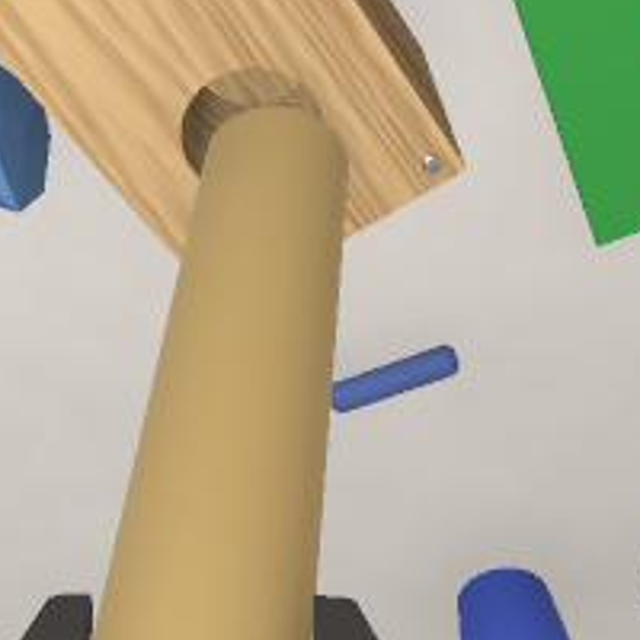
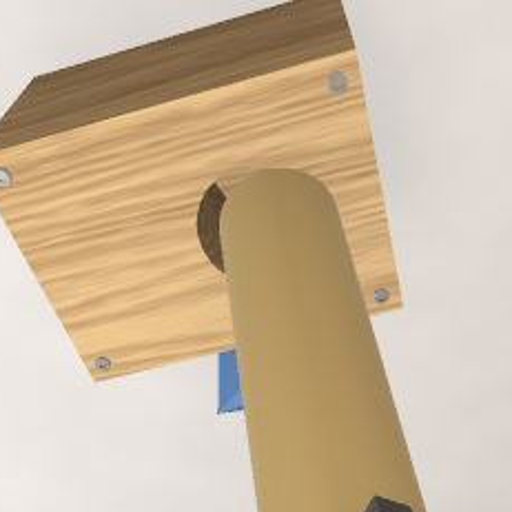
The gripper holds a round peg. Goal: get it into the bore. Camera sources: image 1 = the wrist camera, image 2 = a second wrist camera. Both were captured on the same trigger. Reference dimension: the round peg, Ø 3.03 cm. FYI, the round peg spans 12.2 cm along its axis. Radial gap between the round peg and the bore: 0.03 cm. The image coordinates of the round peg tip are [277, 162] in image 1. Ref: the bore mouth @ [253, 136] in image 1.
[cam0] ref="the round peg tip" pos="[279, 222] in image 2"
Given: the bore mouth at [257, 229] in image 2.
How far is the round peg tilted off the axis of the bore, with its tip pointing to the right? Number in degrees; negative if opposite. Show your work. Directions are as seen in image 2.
Tip at [279, 222]
50 mm back along its center line: [308, 358]
If it were straight, that would be at [280, 325]
The difference has a component of 29.3 px to the right
At about 4.75 px/mm, that's 29.3 / 4.75 = 6.2 mm
Its tail end leans asin(6.2 / 50) = 7° that way, so its tip points to the left
Answer: -7

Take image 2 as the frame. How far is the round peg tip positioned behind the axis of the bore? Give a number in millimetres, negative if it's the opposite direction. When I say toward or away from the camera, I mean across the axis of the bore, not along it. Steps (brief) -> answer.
Image 2: tip at [279, 222], bore at [257, 229]
Image 1: tip at [277, 162], bore at [253, 136]
Let g be the gap along the axis, d the offset away from image 2's camera, and s the offset to the right in image 2
s ≈ 5.6 mm
In image 2 it looks -2.0 mm out along the axis: 0.4 g + 0.92 d - 0.03 s = -2.0
In image 1 it looks 5.0 mm across the axis (right is positive): -0.96 d + 0.27 s = 5.0
Solving: g = 3.8 mm, d = -3.6 mm
Answer: -3.6

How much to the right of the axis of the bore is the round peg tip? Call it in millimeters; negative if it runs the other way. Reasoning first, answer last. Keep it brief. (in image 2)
Tip at [279, 222], bore at [257, 229]
Gap along the axis ≈ 3.9 mm
Pushed straight in, it lands at [279, 216]
Its miss has a component of 21.8 px to the right
Scale that way ≈ 3.9 px/mm
Offset = 21.8 / 3.9 = 5.6 mm
Answer: 5.6

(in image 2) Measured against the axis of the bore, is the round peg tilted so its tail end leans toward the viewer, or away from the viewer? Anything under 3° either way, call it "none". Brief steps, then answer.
If it were straight, the round peg would be seen about 23° from end-on
It's seen about 33° from end-on
Its tail end leans 33 - 23 = 10° away from the viewer, so its tip points toward the viewer
Answer: away
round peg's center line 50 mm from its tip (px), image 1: [251, 332]
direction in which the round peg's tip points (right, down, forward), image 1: [0.13, -0.69, 0.71]
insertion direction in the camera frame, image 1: [0.01, -0.57, 0.82]
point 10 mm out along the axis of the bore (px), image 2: [256, 246]
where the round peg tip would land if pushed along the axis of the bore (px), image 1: [276, 153]

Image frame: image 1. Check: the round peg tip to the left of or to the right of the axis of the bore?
right

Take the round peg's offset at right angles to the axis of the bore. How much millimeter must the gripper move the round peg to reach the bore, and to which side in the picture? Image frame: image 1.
4.9 mm to the left

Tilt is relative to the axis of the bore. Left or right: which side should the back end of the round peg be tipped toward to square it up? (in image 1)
Right
